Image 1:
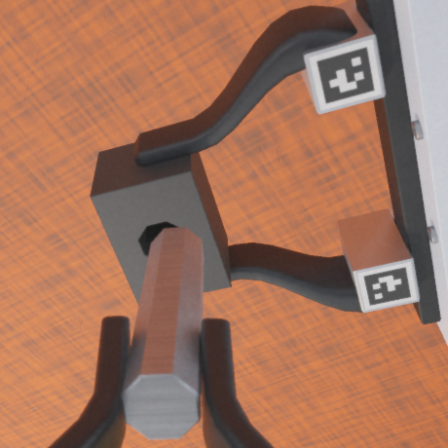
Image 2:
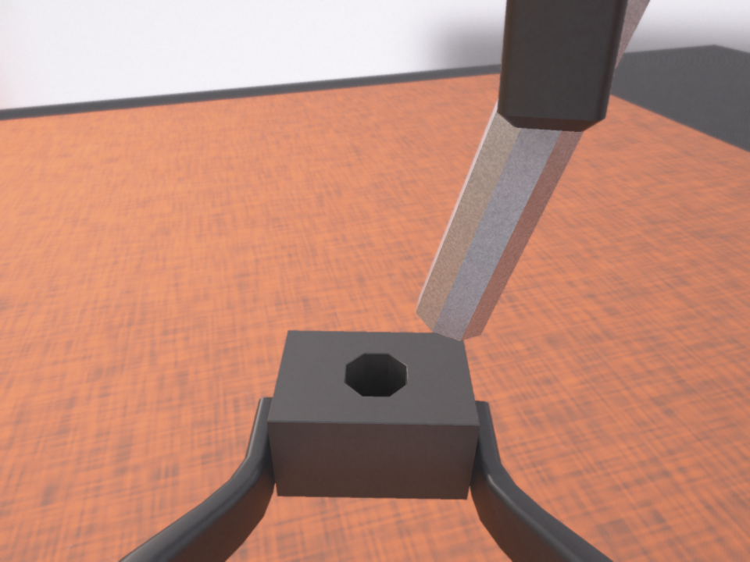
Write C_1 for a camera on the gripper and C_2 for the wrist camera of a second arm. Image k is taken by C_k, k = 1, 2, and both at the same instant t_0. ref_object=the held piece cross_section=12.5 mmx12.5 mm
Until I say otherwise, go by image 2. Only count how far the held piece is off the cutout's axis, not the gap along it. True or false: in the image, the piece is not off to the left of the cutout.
True
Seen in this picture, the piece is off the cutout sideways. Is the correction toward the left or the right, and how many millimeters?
Toward the left, 13.8 mm
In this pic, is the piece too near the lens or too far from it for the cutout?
Too near
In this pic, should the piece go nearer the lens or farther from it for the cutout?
Farther
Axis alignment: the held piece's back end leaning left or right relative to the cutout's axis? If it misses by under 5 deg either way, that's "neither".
Right
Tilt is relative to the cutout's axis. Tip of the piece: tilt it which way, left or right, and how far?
14° to the right
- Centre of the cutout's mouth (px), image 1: (164, 242)
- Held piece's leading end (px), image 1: (177, 250)
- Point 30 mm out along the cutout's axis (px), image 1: (160, 317)
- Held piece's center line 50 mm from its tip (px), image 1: (165, 367)
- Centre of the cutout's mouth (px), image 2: (376, 373)
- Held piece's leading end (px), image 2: (448, 316)
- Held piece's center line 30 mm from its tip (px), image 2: (513, 172)
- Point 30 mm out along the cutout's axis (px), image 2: (378, 257)
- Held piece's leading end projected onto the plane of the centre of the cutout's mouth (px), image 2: (439, 402)
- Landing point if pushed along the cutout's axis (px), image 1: (178, 199)
